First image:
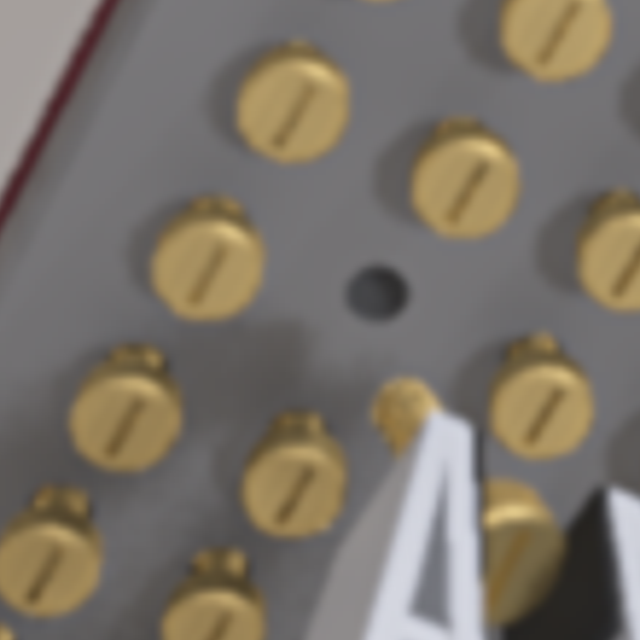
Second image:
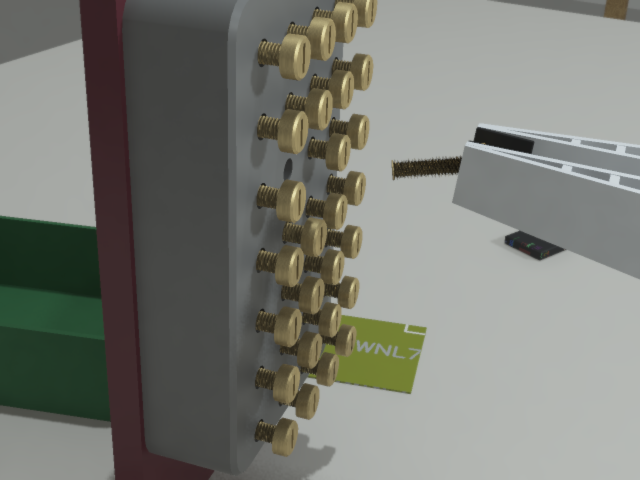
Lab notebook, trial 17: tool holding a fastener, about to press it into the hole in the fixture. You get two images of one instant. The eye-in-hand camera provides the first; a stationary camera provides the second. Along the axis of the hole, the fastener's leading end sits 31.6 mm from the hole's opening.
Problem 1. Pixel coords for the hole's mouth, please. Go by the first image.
(377, 294)

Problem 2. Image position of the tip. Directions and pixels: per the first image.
(400, 405)

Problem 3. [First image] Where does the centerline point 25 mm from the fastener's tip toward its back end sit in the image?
(498, 559)

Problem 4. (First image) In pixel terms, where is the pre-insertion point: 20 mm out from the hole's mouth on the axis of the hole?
(379, 392)

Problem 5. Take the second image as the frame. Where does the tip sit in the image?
(392, 170)

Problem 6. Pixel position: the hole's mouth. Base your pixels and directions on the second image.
(288, 170)

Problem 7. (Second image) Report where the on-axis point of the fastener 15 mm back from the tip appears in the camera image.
(445, 166)

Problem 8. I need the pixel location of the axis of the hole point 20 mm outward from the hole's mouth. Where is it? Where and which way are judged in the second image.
(352, 181)

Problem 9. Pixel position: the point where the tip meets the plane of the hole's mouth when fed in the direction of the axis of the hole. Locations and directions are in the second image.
(287, 152)

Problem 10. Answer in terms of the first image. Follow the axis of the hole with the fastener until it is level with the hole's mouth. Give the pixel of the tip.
(393, 248)

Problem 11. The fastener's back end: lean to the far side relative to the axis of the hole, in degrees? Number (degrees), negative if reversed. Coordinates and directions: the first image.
1

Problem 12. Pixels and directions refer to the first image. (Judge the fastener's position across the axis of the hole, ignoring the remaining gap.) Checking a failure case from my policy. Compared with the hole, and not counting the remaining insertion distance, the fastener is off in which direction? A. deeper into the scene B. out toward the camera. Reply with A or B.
B

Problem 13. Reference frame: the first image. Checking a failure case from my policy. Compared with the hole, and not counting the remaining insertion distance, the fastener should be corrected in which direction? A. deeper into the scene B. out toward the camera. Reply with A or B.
A

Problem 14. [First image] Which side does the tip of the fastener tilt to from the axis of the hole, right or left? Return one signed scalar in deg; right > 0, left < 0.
-18
